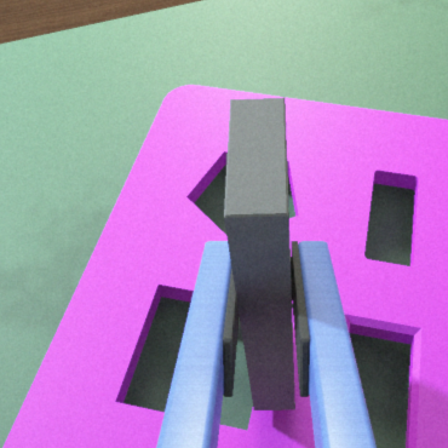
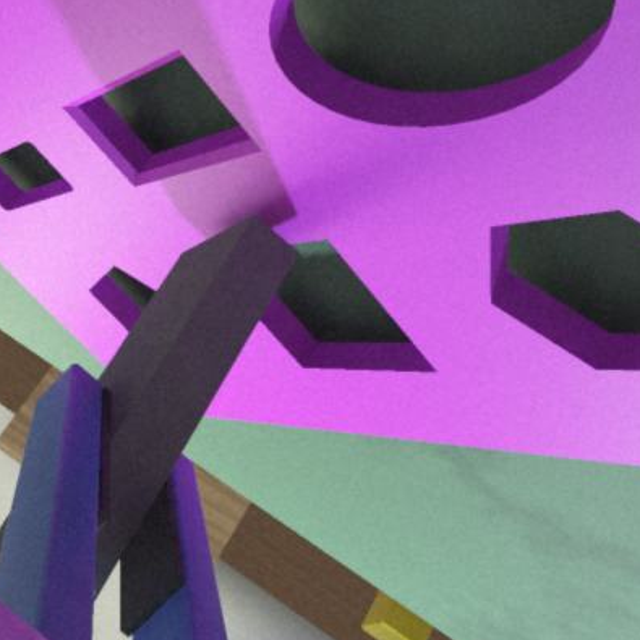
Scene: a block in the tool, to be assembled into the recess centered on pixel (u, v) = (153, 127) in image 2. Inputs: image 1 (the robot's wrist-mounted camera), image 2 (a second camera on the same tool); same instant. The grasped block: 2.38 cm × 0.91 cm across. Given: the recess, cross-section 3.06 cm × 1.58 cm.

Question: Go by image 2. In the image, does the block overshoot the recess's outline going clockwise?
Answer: No.
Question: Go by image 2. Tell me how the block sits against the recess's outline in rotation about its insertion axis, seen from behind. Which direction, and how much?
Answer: Counterclockwise, 12 degrees
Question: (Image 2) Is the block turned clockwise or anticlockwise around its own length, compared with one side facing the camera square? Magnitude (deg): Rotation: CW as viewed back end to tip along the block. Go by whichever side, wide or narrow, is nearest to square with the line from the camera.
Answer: clockwise, 17°
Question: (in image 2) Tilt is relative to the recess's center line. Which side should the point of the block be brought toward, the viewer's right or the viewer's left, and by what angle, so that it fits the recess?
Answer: The viewer's right, 2°
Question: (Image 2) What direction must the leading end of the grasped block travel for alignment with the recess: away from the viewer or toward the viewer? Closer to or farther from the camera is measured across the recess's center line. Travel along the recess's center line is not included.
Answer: toward
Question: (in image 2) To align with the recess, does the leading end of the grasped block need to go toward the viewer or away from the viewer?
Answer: toward
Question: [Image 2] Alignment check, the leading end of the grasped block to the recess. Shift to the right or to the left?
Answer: left
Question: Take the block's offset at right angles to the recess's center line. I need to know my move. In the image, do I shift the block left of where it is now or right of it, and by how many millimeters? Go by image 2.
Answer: Left of it, 22.3 mm
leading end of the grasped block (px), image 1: (274, 358)
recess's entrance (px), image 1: (377, 386)
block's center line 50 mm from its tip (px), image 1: (264, 236)
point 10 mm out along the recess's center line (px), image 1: (382, 367)
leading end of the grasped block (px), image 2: (237, 251)
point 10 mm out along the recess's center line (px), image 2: (117, 171)
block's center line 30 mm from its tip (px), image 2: (142, 402)
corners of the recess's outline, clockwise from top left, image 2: (72, 111), (179, 60), (249, 145), (133, 179)
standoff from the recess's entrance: 3.3 mm
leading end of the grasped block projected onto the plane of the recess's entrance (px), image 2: (247, 237)
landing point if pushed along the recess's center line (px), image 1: (274, 364)
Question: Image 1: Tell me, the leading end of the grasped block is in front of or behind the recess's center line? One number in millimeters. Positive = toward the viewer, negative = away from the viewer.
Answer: -0.7
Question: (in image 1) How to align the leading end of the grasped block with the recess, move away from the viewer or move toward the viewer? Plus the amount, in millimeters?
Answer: toward, 0.7 mm
